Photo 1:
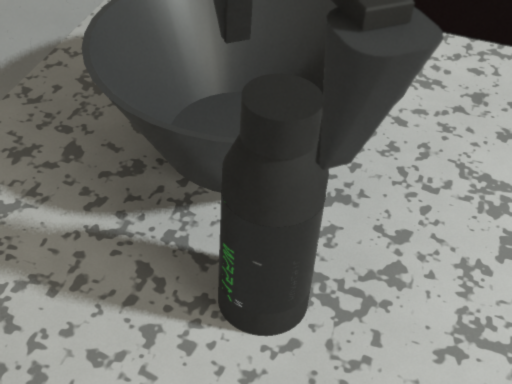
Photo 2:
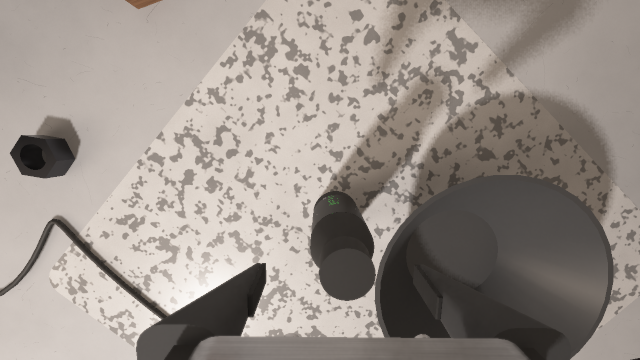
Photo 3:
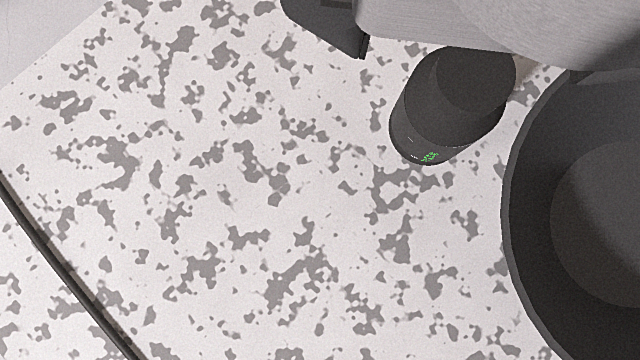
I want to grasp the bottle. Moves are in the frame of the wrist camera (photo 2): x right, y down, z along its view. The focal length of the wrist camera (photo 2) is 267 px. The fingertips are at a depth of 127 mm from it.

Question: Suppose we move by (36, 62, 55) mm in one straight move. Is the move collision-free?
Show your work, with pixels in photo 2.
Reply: Path of the gripper's tip: (339, 272) to (386, 336)
Height above the table: 111 mm to 68 mm
Nothing is in the way.
Answer: Yes.

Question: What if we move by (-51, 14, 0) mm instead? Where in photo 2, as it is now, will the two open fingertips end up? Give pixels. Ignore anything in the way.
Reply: (159, 301) and (306, 302)

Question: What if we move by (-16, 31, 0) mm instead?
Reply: (233, 337) and (380, 338)

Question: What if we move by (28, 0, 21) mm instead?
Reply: (324, 259) and (450, 260)

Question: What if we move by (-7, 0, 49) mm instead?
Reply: (270, 246) and (376, 247)

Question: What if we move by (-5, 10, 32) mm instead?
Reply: (269, 270) and (386, 271)

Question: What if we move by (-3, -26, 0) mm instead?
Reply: (260, 217) and (407, 219)

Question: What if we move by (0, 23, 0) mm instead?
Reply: (266, 320) and (413, 322)

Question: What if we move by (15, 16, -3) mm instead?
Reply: (296, 309) and (447, 311)
